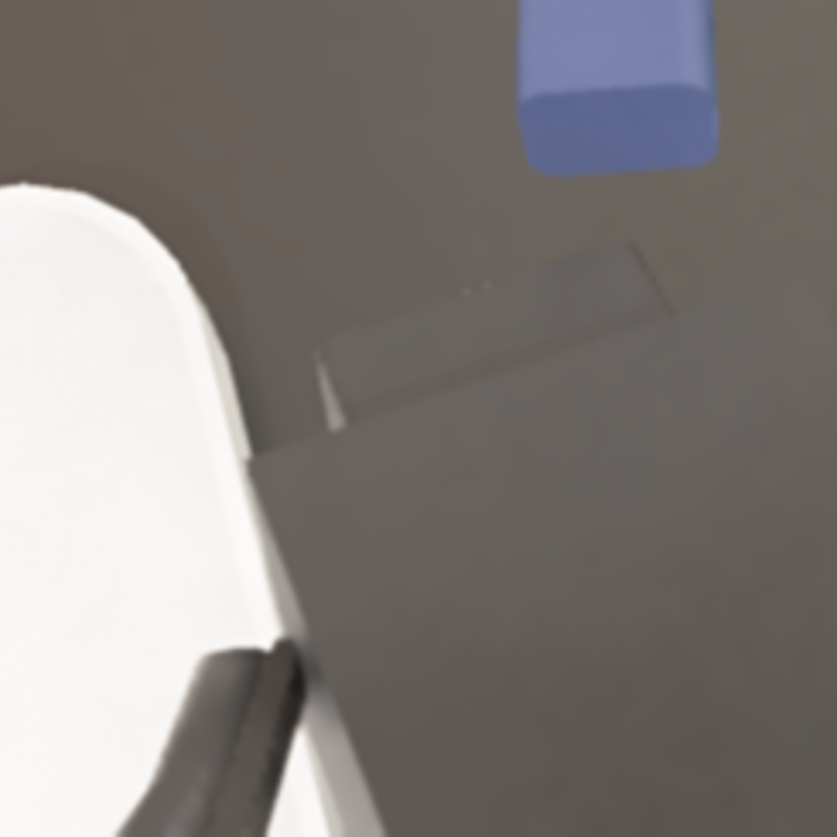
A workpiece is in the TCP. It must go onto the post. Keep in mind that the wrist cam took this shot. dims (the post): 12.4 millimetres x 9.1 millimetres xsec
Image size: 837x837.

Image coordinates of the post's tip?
(618, 130)
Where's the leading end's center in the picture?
(489, 379)
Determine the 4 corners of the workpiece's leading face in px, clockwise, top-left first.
(311, 338), (635, 232), (650, 416), (348, 521)
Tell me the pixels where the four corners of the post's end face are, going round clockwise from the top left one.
(512, 95), (708, 80), (720, 164), (531, 178)
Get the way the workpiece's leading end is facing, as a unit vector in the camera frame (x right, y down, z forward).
[-0.37, -0.60, 0.71]
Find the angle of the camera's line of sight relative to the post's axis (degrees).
54
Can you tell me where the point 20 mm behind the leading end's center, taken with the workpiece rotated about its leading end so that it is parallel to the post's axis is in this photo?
(482, 677)
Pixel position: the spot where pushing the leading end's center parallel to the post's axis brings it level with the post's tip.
(493, 178)
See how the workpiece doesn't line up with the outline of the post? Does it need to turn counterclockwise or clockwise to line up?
counterclockwise
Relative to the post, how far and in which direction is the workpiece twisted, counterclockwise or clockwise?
It's twisted 5° clockwise.
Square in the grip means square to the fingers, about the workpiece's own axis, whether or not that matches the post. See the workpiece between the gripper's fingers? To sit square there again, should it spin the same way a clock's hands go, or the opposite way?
It should spin the same way as a clock's hands, by 2°.
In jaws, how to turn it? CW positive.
+2°
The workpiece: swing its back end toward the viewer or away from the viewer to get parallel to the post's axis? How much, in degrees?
11° away
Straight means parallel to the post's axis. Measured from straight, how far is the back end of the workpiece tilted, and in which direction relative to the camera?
11°, toward the camera
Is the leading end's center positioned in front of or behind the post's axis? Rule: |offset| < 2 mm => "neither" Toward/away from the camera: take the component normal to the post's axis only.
behind
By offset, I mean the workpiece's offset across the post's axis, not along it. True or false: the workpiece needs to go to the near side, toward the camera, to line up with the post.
True
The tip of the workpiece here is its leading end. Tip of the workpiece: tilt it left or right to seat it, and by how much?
Right by 21°
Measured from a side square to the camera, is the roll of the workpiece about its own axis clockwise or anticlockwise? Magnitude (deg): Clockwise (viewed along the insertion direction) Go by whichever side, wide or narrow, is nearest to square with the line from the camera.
12° clockwise
